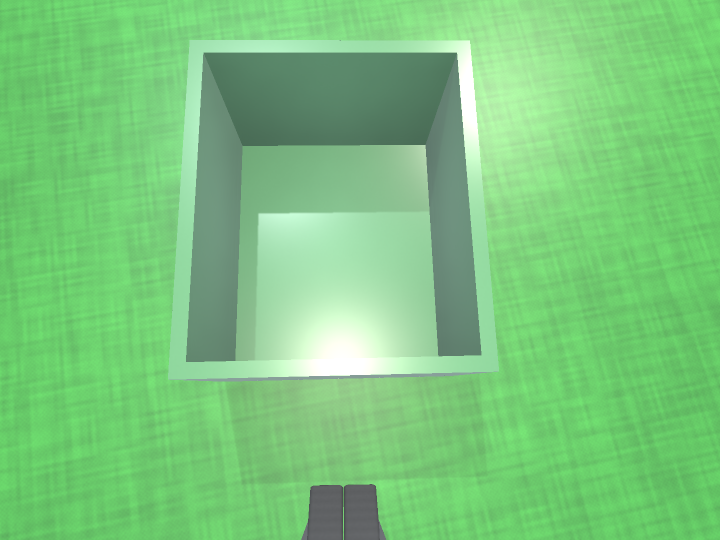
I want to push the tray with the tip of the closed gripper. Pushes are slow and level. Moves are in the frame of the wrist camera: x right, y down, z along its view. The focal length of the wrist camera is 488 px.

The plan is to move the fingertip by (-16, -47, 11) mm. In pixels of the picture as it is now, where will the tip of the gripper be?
(289, 317)

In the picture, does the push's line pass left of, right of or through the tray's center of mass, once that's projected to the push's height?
Left of it

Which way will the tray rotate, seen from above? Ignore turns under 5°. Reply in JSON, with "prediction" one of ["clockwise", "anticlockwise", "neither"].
{"prediction": "clockwise"}

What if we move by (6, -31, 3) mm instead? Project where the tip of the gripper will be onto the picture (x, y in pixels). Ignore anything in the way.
(364, 378)
